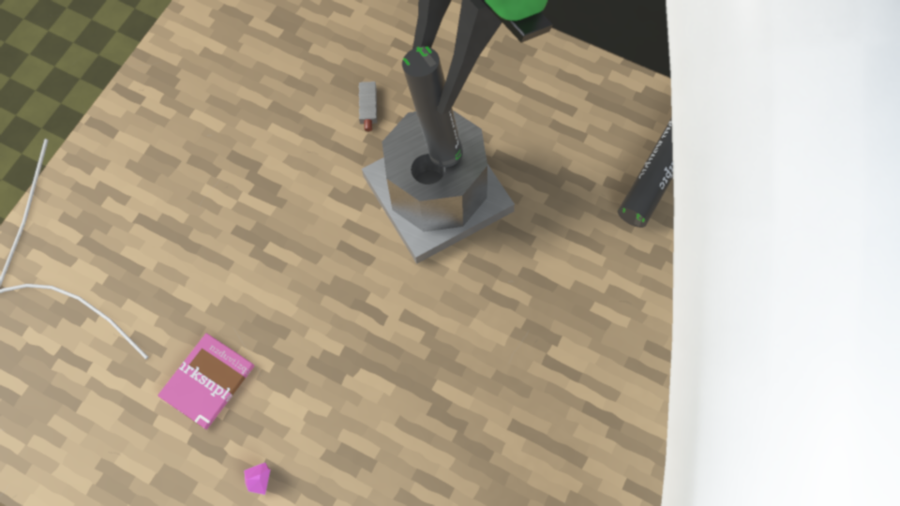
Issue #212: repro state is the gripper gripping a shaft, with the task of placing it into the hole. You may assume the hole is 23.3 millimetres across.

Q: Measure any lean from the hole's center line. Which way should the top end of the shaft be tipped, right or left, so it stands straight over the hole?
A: It should be tipped right.

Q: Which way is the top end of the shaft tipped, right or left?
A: It's tipped left.

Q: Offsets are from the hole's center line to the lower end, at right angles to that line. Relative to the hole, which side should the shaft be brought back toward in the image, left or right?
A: Left

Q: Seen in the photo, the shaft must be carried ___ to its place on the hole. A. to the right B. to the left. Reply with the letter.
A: B

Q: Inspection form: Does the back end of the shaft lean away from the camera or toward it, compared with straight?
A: The back end leans 7° away from the camera.

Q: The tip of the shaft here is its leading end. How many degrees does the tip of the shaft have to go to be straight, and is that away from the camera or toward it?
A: 7°, away from the camera

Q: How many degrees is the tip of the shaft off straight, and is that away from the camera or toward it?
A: 7°, toward the camera

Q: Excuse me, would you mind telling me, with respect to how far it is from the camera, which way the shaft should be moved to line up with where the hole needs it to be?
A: Nearer the camera

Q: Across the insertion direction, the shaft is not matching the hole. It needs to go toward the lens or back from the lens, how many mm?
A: Toward the lens, 9.8 mm.

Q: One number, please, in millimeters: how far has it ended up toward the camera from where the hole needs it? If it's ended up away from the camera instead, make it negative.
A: -9.8 mm
